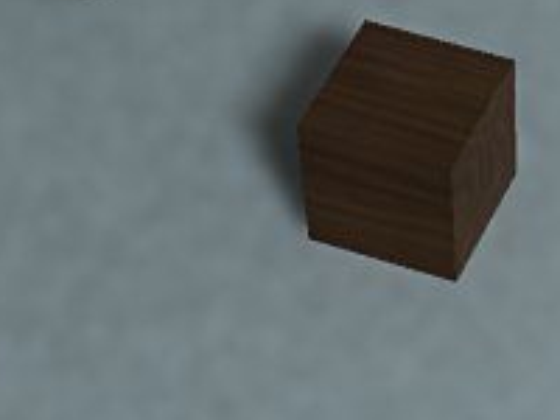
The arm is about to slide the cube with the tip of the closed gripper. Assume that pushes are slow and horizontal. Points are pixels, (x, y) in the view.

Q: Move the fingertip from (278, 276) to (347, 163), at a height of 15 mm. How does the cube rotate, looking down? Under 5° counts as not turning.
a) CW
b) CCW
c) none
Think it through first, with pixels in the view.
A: In the view, it goes mostly up.
The center of mass is at (410, 150). Projected to the push's height, it's at (409, 133).
The push's line passes left of the center of mass.
Pushing up, left of the center of mass, turns it clockwise.
Answer: a
